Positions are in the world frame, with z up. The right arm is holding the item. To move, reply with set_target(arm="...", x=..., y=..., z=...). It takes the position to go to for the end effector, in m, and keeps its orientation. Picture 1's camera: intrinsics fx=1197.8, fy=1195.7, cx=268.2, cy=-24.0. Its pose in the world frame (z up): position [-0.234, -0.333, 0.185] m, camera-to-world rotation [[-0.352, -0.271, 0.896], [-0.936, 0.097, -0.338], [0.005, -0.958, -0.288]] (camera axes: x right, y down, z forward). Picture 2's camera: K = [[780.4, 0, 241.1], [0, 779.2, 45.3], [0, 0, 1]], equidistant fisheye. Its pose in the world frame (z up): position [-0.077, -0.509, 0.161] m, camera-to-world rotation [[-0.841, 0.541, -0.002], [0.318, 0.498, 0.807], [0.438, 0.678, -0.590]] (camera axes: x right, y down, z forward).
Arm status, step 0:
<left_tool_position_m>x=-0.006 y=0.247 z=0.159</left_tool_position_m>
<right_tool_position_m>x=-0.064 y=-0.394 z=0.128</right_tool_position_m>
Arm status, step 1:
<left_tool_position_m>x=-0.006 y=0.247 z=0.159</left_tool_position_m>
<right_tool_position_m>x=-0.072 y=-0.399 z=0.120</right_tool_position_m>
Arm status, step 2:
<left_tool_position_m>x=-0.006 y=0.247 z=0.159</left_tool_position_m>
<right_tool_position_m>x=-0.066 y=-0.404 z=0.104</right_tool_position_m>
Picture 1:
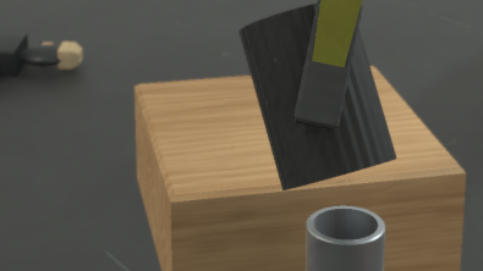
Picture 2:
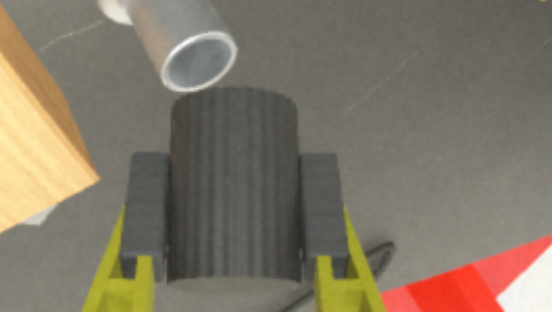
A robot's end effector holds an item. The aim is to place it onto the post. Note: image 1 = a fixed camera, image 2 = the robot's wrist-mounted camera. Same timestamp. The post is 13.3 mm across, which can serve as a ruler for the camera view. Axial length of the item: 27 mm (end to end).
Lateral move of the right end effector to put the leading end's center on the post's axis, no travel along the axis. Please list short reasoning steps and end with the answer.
Now at x=-0.066 y=-0.404 z=0.104
Move by x=0.001 y=-0.002 z=0.000
x: -0.066 + 0.001 = -0.065
y: -0.404 - 0.002 = -0.406
z: 0.104 + 0.000 = 0.104
Answer: set_target(arm="right", x=-0.065, y=-0.406, z=0.104)
